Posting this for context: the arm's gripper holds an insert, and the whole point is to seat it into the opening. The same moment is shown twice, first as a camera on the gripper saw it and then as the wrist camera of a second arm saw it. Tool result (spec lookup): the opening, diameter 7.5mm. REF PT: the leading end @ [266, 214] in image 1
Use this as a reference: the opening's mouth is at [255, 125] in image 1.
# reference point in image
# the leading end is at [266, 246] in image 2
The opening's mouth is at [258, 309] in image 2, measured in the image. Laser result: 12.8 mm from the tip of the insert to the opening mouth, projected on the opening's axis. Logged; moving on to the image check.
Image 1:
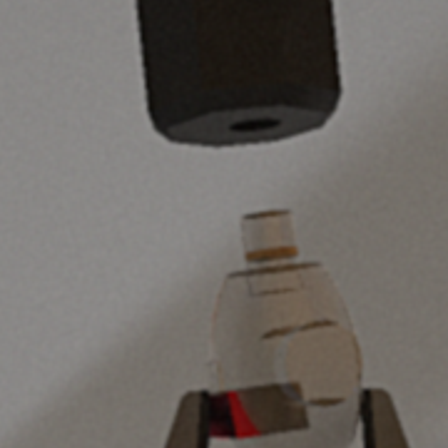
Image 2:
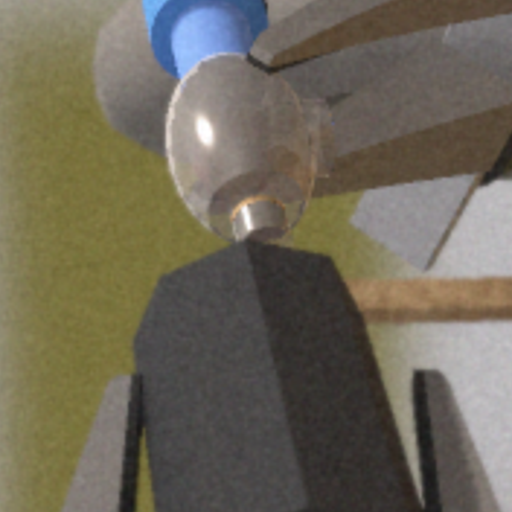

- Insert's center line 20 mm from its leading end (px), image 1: [284, 360]
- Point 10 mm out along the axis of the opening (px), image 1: [263, 197]
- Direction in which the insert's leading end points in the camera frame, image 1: [-0.13, -0.99, -0.05]
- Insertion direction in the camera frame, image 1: [-0.10, -0.99, -0.03]
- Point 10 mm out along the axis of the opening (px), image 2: [245, 256]
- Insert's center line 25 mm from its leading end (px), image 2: [235, 129]
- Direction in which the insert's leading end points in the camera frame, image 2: [0.17, 0.73, -0.66]
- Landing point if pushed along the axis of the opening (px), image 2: [283, 313]
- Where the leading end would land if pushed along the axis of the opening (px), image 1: [256, 119]
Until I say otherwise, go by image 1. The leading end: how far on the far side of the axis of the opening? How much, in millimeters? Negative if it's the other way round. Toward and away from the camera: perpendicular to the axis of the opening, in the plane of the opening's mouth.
-3.4
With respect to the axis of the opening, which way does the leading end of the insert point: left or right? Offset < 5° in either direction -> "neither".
neither
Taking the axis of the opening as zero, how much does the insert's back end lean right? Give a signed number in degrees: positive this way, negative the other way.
1
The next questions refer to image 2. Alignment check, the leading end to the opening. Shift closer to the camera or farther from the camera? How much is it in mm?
1.7 mm closer
